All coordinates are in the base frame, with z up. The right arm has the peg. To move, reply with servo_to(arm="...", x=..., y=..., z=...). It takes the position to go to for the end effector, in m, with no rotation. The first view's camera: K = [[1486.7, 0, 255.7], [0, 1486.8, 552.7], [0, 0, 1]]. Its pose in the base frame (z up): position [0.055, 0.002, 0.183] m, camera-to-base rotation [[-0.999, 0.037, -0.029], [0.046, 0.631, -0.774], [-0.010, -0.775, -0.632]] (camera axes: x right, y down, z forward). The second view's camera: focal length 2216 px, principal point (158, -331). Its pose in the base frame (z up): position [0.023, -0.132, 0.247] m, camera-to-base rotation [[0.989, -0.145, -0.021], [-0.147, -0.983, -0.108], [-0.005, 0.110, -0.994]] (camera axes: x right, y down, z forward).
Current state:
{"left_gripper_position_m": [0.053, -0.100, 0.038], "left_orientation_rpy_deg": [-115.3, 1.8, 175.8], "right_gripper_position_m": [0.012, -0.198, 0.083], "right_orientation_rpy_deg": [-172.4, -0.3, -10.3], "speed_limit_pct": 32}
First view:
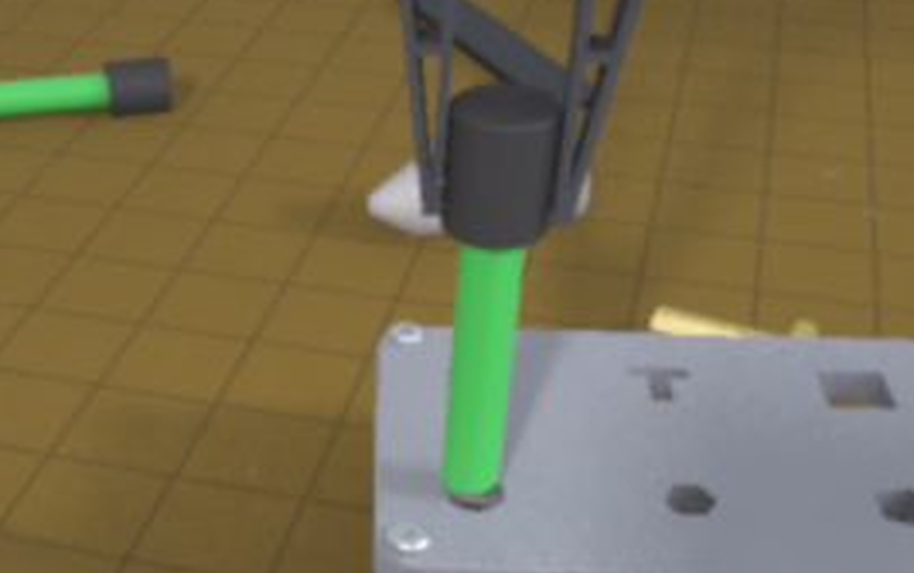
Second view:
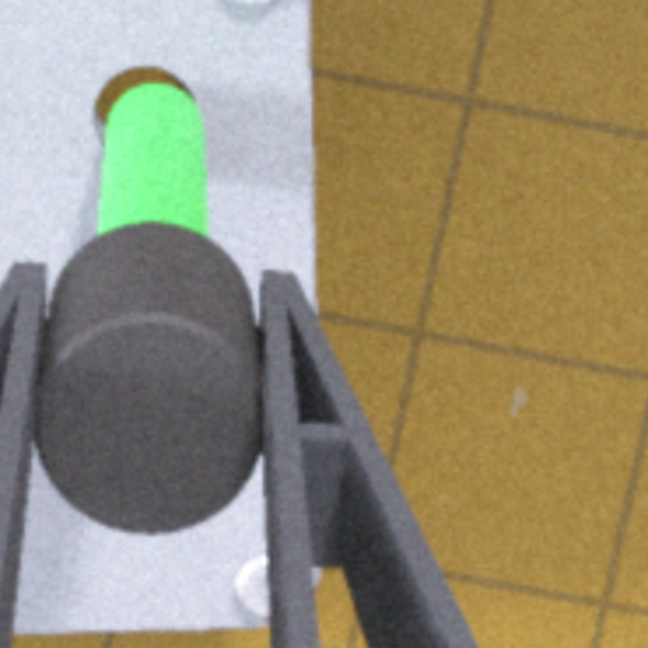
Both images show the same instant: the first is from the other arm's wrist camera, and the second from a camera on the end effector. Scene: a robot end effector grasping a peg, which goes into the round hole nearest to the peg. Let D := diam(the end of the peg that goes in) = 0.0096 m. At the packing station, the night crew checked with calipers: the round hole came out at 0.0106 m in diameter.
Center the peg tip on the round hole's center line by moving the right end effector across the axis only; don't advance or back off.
servo_to(arm="right", x=0.011, y=-0.197, z=0.083)
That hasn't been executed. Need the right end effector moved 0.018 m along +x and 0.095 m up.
servo_to(arm="right", x=0.030, y=-0.198, z=0.178)
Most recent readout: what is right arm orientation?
[-172.4, -0.3, -10.3]
